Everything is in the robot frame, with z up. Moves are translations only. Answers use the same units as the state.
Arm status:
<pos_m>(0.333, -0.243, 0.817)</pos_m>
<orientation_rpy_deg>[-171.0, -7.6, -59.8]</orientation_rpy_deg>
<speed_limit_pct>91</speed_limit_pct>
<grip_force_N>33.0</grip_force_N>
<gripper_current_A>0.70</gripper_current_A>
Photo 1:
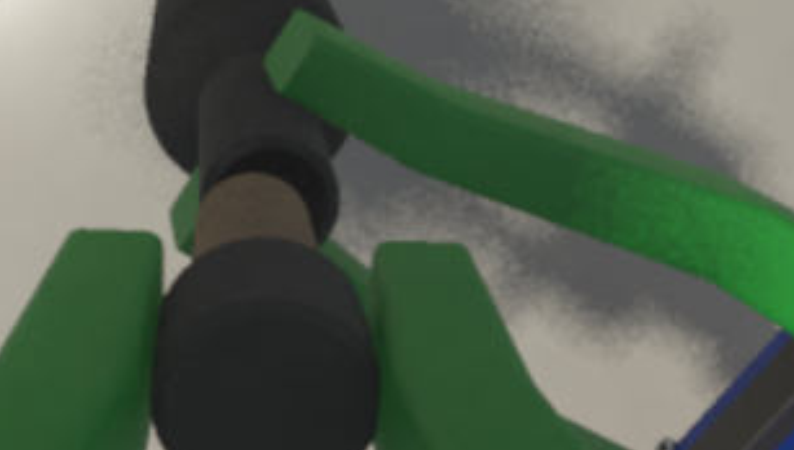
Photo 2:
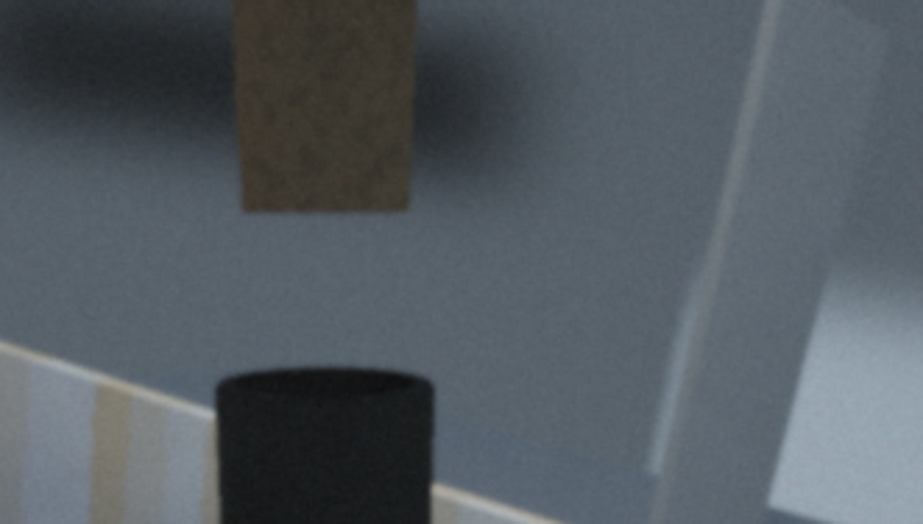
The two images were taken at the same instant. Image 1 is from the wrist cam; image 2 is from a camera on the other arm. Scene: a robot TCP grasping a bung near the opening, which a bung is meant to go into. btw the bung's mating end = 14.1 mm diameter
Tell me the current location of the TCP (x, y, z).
(0.333, -0.243, 0.817)

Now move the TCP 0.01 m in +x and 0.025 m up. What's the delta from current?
(0.010, 0.000, 0.025)
